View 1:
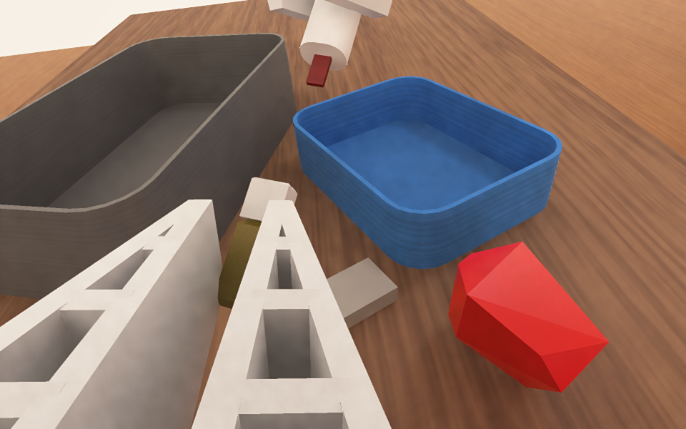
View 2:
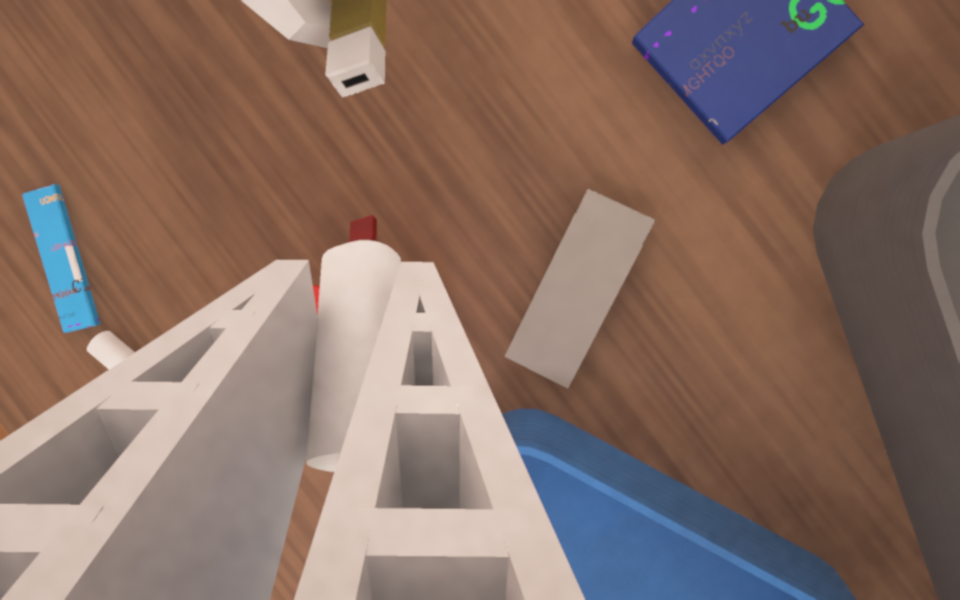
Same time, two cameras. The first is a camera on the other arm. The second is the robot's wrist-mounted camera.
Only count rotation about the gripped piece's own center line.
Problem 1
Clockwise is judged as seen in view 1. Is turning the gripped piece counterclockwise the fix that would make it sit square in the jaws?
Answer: yes

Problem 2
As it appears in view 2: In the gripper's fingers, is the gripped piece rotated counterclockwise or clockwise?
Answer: counterclockwise

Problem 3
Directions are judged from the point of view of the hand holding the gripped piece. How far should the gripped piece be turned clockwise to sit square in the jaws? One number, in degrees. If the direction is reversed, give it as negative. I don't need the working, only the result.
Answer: 25

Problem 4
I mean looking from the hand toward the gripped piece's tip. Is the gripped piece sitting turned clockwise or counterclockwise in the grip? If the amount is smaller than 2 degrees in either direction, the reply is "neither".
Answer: counterclockwise

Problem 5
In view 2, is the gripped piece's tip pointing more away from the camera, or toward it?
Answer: away
